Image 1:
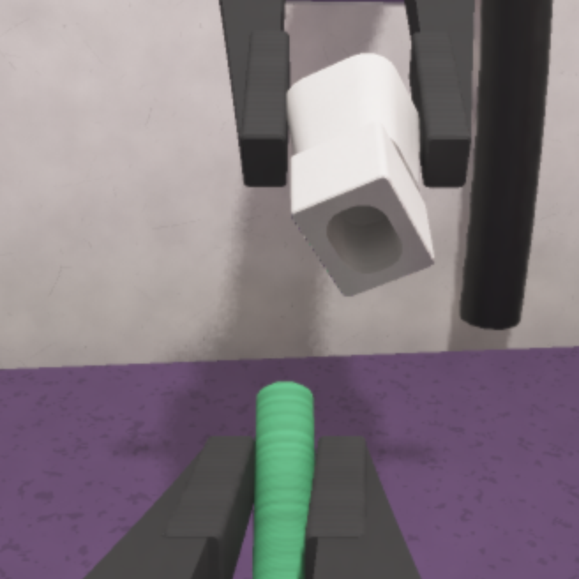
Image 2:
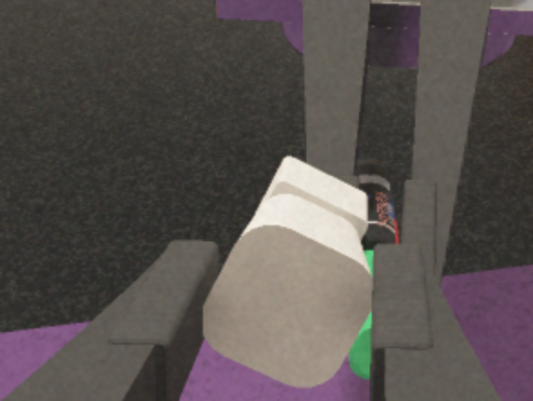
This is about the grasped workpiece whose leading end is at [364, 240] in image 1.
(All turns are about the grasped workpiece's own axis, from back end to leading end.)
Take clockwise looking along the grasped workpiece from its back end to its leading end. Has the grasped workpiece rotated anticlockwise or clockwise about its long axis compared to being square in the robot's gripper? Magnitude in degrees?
clockwise, 26.5°
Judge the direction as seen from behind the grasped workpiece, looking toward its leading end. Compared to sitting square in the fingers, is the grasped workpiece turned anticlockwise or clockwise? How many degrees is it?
clockwise, 26.5°
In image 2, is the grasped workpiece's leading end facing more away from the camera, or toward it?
away
